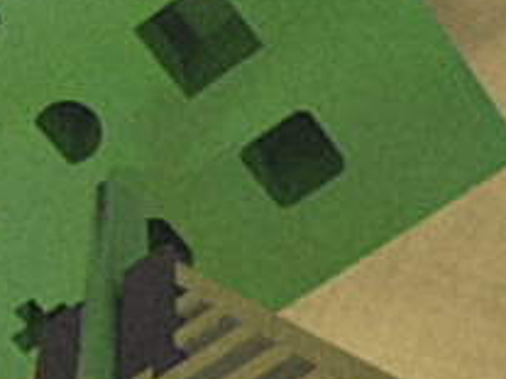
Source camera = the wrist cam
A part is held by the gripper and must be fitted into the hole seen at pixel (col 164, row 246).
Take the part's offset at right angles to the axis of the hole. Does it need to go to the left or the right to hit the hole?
right
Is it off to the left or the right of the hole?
left
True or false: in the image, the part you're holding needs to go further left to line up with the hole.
False
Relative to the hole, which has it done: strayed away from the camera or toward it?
toward
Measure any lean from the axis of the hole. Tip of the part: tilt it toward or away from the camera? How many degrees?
Toward, 2.5°
